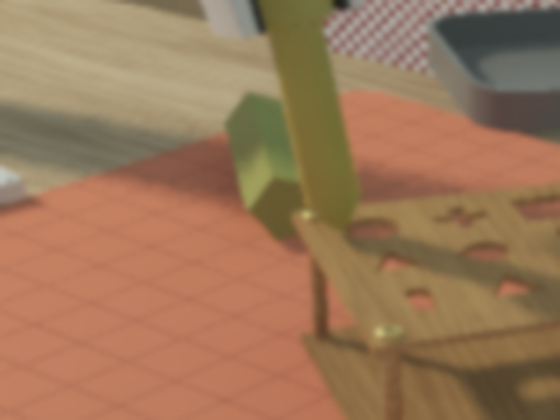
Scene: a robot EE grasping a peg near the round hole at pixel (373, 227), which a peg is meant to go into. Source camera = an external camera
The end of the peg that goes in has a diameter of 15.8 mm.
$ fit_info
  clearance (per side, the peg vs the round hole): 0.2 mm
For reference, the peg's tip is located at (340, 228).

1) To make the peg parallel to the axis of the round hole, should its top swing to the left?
No
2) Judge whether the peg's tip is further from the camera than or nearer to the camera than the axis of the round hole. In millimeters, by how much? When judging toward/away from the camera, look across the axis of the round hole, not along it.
Unclear from this view: probably between 14 mm nearer and 2 mm nearer. I'd look again from closer, or from another side.
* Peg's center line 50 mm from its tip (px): (304, 70)
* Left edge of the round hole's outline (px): (345, 228)
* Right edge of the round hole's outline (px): (401, 226)
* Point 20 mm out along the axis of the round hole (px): (370, 166)
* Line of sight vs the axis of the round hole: 67°
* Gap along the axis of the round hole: 2 mm
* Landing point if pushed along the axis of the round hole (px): (341, 234)
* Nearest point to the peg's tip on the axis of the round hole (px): (373, 222)
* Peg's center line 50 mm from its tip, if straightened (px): (332, 71)
